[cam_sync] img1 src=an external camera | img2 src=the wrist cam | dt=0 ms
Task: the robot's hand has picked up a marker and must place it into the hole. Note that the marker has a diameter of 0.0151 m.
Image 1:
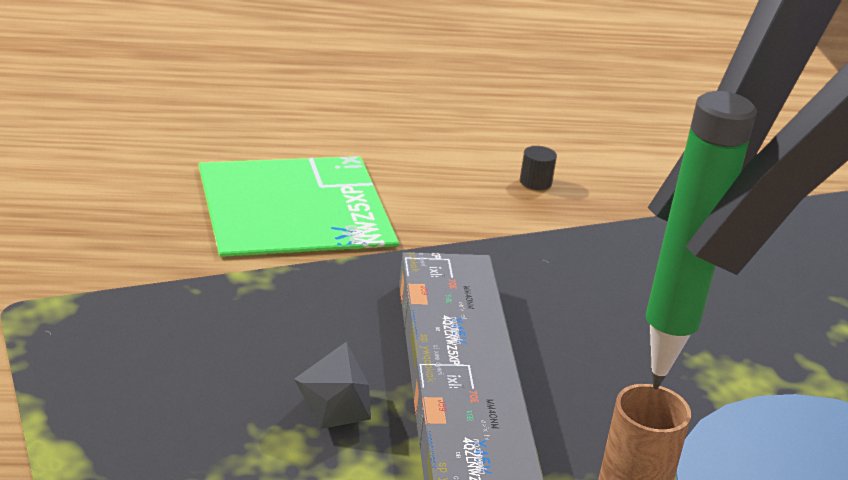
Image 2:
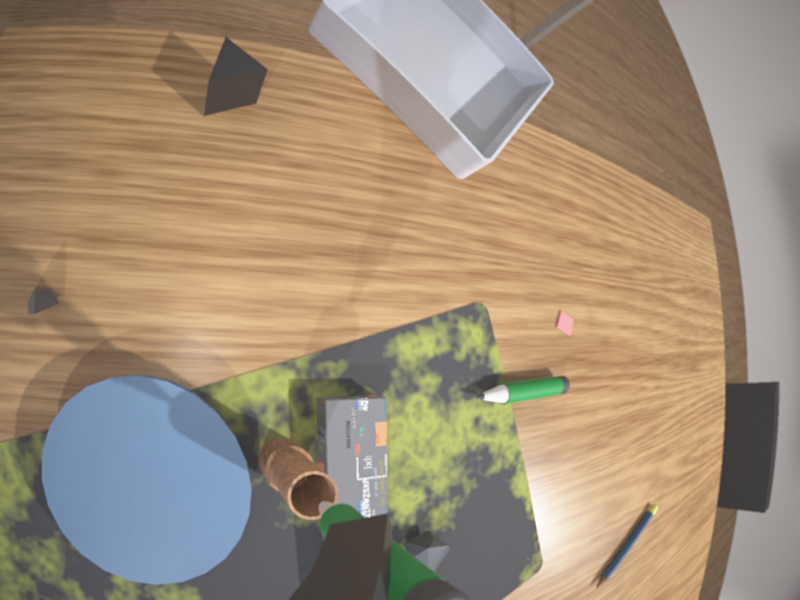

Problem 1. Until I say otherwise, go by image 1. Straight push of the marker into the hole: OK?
Yes. It's lined up and straight, so slide it straight in.
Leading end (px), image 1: (655, 387)
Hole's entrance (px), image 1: (653, 407)
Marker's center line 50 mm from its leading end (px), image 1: (692, 242)
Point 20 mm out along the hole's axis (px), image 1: (667, 352)
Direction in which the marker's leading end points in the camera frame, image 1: [-0.10, 0.84, 0.53]
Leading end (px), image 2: (319, 501)
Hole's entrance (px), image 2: (313, 495)
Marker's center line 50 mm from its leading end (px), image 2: (369, 552)
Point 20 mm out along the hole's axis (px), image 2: (328, 511)
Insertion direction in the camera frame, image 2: [-0.46, 0.12, 0.88]
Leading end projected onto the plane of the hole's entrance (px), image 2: (314, 496)
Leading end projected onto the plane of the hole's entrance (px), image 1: (650, 406)
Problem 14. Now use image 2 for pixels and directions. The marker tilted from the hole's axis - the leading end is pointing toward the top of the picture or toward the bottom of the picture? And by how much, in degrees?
0 degrees
